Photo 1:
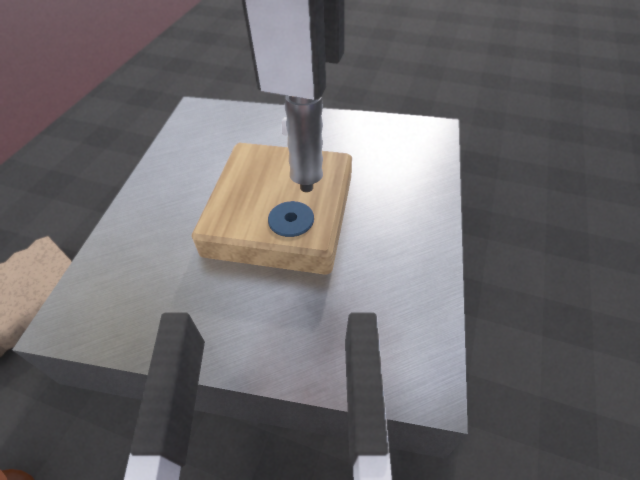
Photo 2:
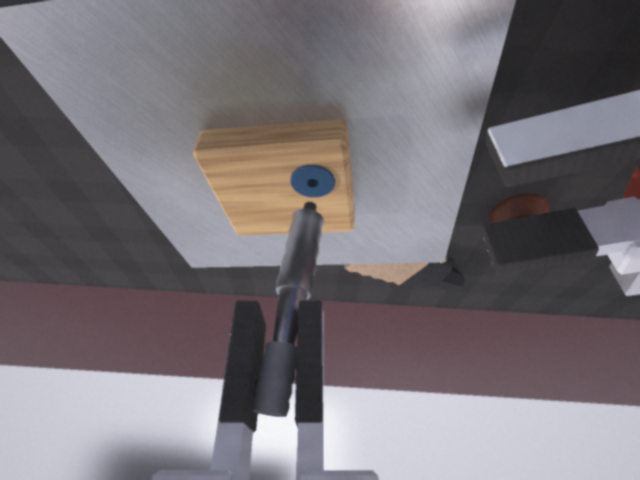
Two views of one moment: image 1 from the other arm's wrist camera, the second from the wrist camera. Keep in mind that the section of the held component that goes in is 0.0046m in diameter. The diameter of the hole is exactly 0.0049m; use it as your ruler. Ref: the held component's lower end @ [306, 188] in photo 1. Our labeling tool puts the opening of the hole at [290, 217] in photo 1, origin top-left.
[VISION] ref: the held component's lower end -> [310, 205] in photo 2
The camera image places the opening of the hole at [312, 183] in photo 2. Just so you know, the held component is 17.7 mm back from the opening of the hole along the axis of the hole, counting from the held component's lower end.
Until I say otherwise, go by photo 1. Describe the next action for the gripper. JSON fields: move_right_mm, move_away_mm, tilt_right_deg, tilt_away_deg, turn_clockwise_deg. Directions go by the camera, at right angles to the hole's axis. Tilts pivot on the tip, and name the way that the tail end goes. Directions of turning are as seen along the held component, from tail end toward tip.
{"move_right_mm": -6.7, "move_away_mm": 3.6, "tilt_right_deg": -2, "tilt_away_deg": -4, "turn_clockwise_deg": 0}

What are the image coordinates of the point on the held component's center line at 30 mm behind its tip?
[303, 108]

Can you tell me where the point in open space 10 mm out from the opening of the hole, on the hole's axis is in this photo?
[288, 198]

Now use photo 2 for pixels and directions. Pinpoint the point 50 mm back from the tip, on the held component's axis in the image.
[282, 348]

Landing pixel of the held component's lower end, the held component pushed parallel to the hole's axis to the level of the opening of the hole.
[313, 169]

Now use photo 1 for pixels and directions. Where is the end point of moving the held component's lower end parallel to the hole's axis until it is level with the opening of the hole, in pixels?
[309, 222]
